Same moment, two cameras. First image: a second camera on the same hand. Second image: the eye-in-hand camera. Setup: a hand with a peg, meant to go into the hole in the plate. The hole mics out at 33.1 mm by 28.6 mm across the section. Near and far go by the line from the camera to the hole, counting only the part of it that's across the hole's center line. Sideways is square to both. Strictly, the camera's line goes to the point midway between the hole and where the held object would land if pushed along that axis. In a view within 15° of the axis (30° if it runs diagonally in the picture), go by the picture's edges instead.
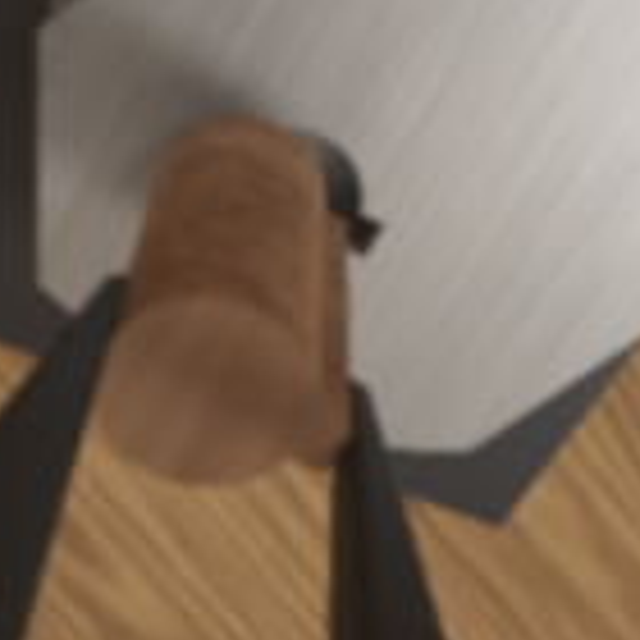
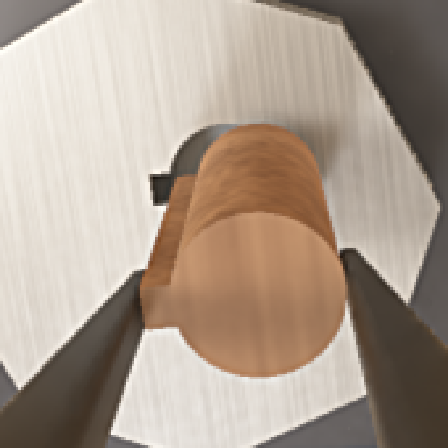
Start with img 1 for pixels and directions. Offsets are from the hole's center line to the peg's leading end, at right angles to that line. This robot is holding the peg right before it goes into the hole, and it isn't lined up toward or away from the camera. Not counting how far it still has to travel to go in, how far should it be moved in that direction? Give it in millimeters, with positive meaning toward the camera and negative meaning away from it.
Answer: -3 mm

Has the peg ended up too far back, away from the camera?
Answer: No

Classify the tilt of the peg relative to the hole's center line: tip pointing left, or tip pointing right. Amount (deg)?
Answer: Right, 4 degrees

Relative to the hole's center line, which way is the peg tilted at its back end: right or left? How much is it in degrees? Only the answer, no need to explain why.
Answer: Left, 4 degrees

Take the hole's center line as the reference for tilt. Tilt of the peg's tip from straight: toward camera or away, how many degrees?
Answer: Away, 4°

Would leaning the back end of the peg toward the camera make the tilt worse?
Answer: Yes

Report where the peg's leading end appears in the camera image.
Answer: (240, 192)

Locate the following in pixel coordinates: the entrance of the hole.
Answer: (280, 200)

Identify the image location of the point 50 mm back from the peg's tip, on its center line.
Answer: (213, 355)

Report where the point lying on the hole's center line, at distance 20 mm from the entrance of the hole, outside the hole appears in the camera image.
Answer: (282, 263)

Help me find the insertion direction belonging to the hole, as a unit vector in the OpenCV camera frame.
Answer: [-0.08, -0.45, 0.89]

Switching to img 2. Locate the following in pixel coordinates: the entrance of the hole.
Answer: (228, 182)

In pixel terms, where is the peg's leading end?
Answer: (258, 182)

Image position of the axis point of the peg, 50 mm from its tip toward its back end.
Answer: (258, 272)

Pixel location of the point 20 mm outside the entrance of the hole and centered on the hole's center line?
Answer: (216, 210)

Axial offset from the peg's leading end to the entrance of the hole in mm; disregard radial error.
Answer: 3 mm

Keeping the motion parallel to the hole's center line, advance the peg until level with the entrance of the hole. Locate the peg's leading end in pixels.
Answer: (259, 179)

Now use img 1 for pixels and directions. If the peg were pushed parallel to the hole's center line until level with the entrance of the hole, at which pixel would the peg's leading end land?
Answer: (240, 184)
